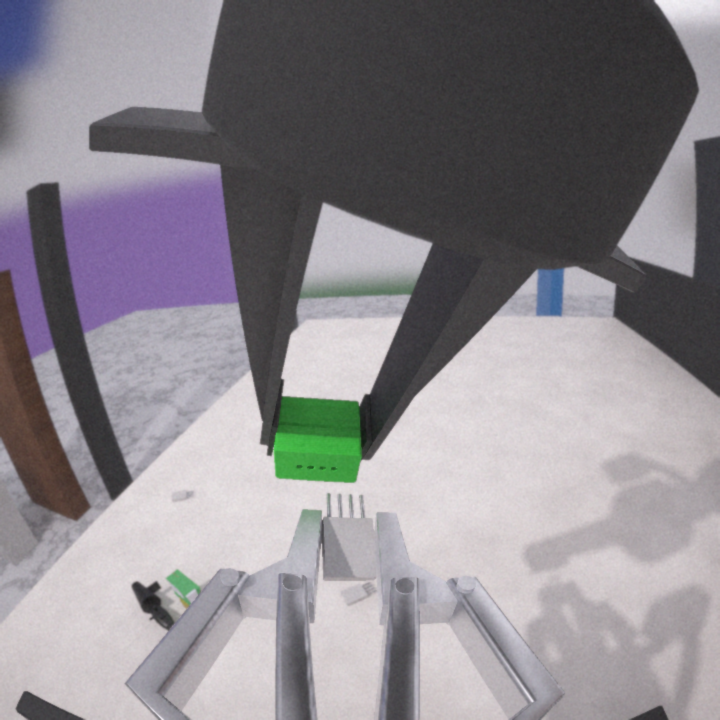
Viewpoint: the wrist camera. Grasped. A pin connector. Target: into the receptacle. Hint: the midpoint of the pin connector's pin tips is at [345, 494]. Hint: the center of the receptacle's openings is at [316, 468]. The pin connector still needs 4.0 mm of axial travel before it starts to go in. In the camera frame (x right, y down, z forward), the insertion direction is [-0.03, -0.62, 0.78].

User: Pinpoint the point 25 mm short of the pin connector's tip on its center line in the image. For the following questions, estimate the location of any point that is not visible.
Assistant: [350, 570]
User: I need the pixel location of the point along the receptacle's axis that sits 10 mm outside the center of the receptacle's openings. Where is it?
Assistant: [315, 496]
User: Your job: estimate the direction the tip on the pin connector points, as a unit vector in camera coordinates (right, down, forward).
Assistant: [-0.08, -0.68, 0.73]
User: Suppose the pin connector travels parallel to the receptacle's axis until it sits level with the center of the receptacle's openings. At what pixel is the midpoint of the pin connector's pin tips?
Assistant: [344, 484]
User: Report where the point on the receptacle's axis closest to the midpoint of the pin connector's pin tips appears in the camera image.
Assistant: [316, 478]
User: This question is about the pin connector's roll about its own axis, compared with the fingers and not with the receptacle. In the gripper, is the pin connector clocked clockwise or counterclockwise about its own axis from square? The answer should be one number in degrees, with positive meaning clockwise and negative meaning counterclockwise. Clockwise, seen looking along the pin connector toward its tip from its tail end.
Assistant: 11
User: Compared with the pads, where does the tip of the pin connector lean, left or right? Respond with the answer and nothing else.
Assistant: left
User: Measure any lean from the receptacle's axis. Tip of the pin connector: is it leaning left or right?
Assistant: Left.
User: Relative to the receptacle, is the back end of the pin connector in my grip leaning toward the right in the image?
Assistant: Yes
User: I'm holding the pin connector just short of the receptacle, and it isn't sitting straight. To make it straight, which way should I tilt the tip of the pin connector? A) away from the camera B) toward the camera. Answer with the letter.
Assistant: A
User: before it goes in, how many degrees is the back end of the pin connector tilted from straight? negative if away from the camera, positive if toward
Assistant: -5°
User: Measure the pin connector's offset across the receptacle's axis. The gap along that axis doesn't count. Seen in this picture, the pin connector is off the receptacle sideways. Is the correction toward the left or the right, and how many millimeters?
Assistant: Toward the left, 8.8 mm
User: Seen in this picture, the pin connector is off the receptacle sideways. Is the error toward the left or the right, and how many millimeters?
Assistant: Toward the right, 8.8 mm
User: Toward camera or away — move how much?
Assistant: 8.8 mm toward the camera.
